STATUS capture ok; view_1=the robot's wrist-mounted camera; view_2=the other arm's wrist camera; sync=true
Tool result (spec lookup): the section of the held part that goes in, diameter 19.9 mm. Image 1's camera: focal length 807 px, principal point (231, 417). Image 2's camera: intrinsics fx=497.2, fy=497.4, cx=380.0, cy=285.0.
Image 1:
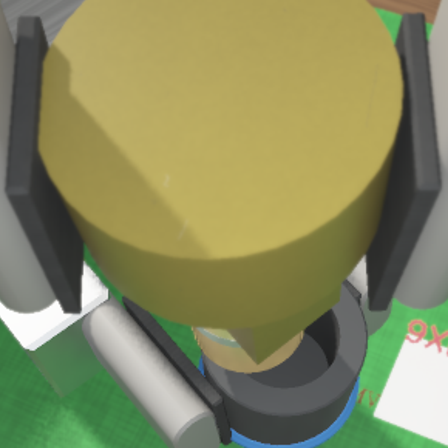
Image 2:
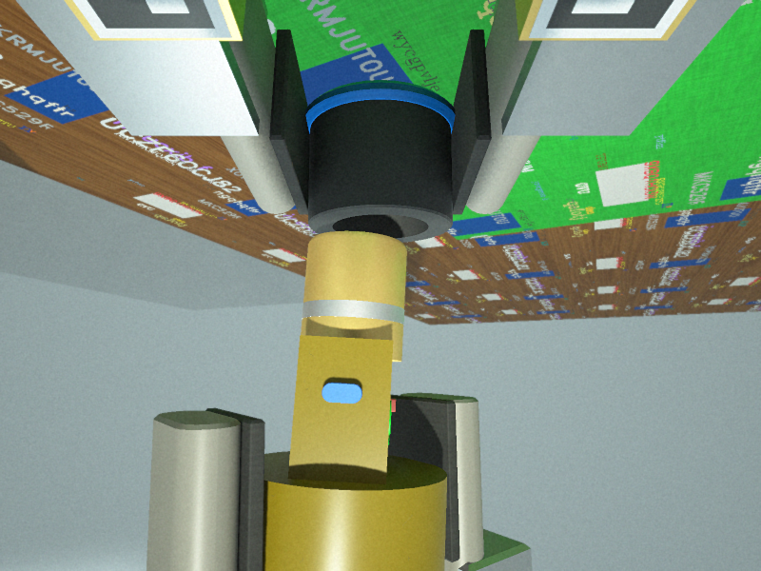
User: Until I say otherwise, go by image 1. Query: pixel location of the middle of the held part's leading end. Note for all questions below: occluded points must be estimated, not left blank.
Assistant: (249, 321)
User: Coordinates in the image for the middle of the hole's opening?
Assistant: (283, 334)
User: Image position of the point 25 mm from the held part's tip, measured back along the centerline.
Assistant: (239, 254)
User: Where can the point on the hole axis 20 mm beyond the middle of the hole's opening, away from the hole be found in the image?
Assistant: (290, 286)
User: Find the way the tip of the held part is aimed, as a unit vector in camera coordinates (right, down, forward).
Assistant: [0.08, 0.28, 0.96]
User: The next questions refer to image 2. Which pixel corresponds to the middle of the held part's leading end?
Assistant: (358, 244)
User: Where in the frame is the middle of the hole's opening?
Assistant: (380, 227)
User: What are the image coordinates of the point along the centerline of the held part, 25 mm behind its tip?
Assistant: (349, 369)
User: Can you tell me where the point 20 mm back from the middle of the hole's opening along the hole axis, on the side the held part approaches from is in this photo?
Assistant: (380, 321)
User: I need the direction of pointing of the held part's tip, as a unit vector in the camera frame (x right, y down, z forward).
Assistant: [0.06, -0.98, 0.18]
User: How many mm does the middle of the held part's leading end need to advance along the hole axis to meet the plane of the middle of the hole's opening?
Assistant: 5 mm
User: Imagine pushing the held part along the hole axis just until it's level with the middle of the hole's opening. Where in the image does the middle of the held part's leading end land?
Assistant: (358, 222)
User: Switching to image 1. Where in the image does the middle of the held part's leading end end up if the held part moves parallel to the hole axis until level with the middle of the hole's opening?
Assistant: (249, 331)
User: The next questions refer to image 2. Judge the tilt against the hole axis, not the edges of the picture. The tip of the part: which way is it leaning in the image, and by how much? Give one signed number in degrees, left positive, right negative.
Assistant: -3°
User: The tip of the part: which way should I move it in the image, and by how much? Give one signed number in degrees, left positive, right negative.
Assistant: 3°
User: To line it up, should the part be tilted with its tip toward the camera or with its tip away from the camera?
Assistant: Tilt it 2° with its tip toward the camera.
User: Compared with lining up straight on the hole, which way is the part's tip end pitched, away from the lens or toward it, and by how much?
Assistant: Away from the lens, 2°
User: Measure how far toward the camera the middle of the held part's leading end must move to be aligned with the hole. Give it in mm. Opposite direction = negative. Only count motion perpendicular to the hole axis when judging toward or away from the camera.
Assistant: -4
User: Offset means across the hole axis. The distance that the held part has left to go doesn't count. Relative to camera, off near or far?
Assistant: Near
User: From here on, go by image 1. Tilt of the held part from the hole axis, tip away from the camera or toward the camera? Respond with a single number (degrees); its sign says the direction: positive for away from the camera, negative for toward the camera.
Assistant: 0
